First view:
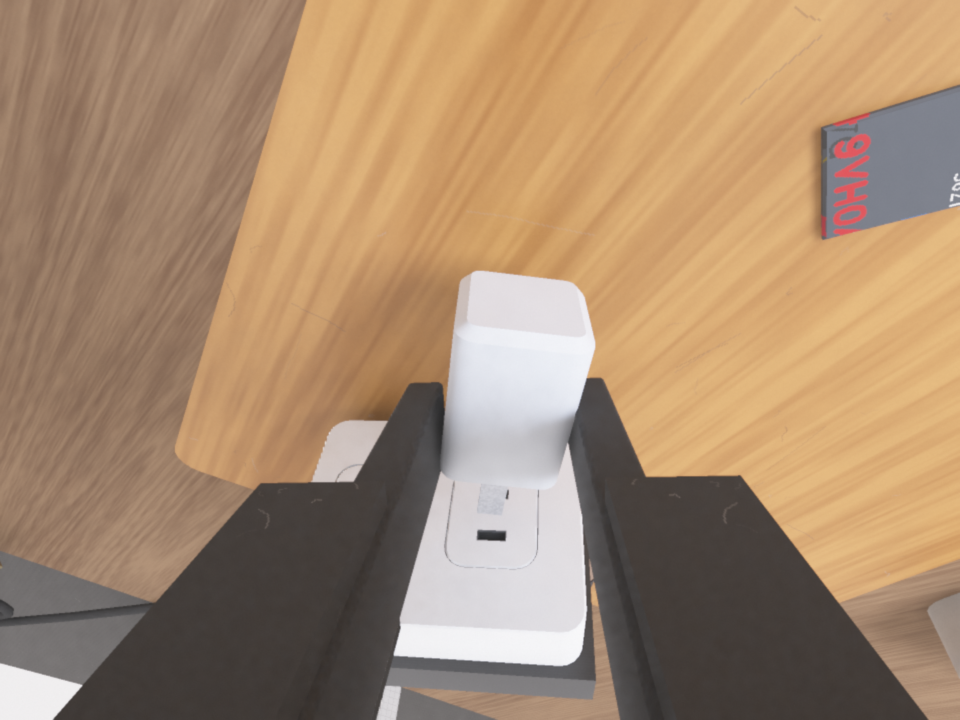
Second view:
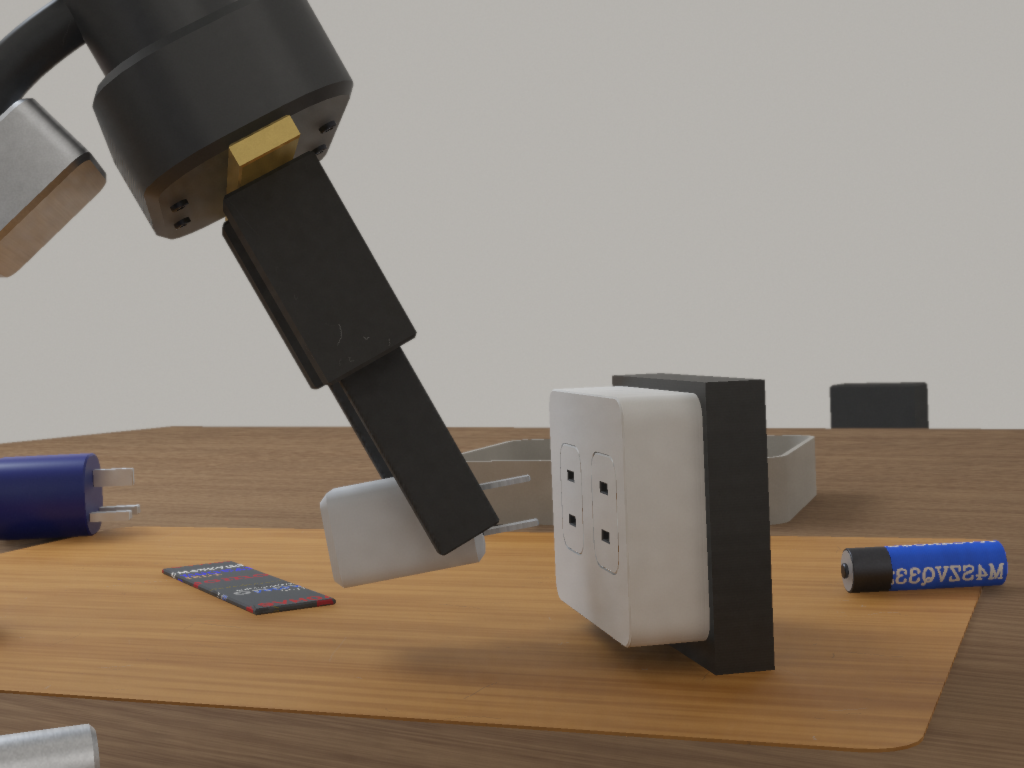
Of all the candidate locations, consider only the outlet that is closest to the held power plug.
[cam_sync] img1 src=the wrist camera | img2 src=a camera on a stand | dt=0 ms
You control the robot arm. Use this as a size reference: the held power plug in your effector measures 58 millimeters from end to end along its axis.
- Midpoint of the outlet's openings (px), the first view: [493, 514]
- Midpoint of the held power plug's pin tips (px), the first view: [489, 493]
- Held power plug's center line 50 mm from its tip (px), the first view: [519, 335]
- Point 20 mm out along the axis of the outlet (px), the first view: [488, 471]
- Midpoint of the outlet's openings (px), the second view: [571, 498]
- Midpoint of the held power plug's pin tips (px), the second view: [534, 499]
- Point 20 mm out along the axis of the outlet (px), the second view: [502, 502]
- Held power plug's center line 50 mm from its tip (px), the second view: [360, 533]
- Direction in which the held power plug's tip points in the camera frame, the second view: [0.98, -0.19, 0.02]
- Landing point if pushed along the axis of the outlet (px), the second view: [571, 497]
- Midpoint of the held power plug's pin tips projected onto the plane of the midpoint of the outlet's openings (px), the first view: [492, 515]

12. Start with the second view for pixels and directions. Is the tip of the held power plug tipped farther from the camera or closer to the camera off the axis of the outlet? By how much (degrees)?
Closer, 11 deg

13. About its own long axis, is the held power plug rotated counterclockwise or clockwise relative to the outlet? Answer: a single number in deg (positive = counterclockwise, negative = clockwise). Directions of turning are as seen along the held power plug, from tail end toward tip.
3

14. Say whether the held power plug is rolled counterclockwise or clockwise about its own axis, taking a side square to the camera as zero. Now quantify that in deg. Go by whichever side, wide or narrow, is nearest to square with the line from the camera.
Clockwise, 5 deg

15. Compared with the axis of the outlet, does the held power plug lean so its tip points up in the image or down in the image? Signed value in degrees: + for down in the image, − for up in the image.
-7

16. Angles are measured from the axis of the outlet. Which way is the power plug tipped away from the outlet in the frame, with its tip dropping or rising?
rising
